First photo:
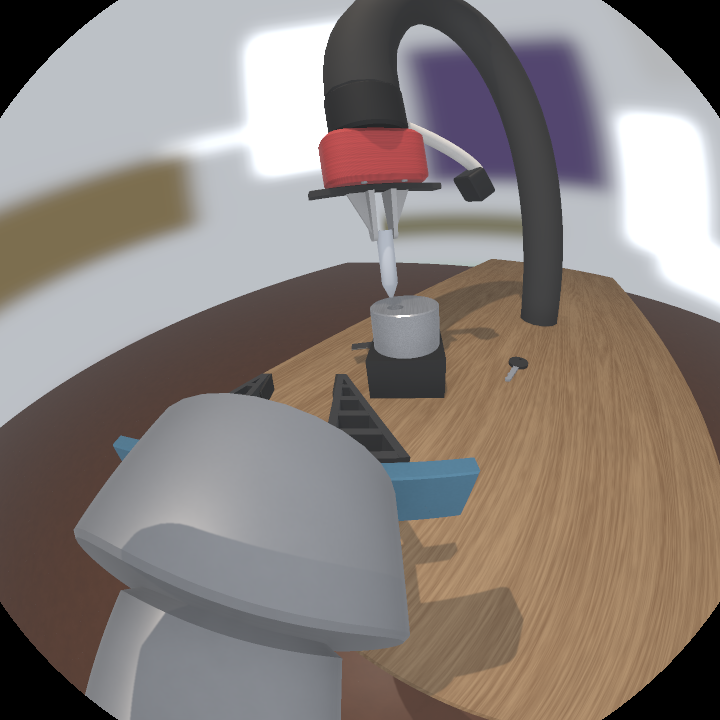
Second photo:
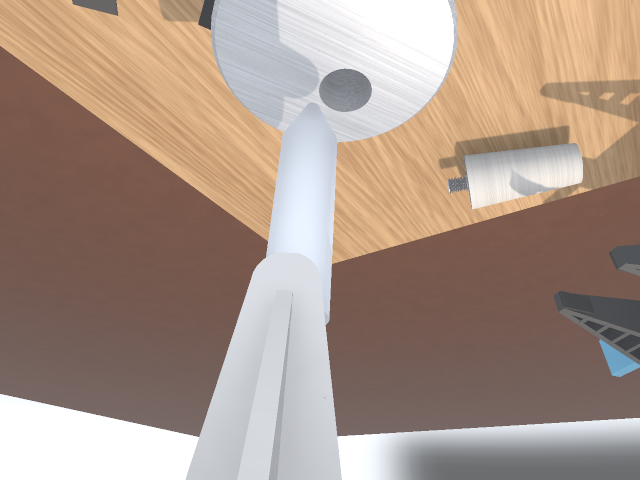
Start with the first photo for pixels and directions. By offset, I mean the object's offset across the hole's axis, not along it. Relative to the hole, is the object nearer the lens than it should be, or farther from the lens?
Farther
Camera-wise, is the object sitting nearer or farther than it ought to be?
farther
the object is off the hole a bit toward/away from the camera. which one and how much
away, 8.4 mm
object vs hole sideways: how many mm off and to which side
2.8 mm, left
